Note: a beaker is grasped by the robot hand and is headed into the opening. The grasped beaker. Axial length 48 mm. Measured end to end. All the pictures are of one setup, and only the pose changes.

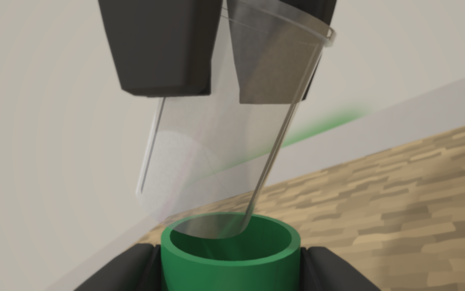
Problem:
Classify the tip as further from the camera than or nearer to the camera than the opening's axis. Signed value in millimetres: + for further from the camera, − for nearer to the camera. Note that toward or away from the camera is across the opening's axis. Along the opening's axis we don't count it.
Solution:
-4
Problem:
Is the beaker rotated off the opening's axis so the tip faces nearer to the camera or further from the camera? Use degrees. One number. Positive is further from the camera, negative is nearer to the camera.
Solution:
12

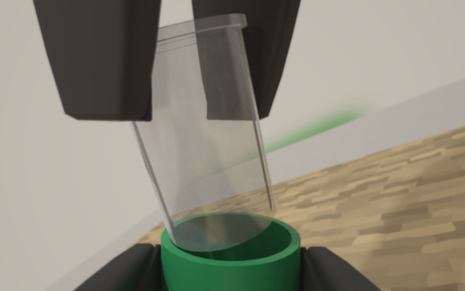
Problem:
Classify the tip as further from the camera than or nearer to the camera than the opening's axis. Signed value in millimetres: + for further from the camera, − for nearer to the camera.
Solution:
-1
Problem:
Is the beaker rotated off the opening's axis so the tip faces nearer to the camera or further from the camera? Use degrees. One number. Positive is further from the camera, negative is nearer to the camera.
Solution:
11

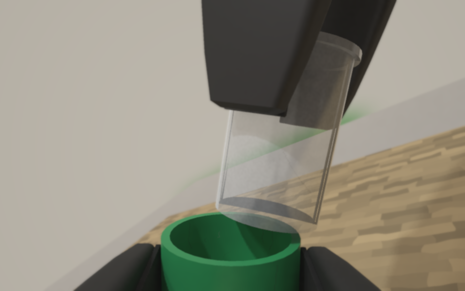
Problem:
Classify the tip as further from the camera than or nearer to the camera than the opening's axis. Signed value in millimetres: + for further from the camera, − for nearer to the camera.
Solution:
6
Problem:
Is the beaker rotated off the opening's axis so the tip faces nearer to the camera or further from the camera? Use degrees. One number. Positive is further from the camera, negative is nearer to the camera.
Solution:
-2

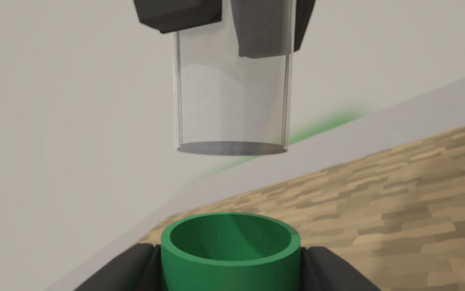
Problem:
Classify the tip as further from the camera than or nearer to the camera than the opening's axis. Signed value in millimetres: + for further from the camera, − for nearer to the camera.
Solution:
0
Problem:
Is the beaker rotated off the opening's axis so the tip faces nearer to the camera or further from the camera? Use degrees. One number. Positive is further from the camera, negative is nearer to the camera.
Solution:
0

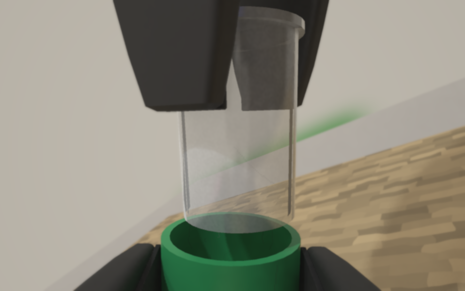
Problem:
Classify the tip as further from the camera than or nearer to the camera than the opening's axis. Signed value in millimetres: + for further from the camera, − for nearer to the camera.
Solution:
0
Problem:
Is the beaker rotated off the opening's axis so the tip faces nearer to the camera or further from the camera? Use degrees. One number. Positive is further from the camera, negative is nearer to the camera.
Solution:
0

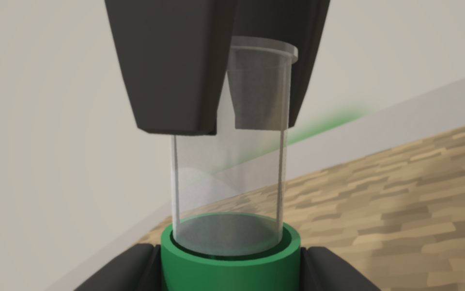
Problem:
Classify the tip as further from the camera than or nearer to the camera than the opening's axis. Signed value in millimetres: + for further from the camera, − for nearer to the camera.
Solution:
0
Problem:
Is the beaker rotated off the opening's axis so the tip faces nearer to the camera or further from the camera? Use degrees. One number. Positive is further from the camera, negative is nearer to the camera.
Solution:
0
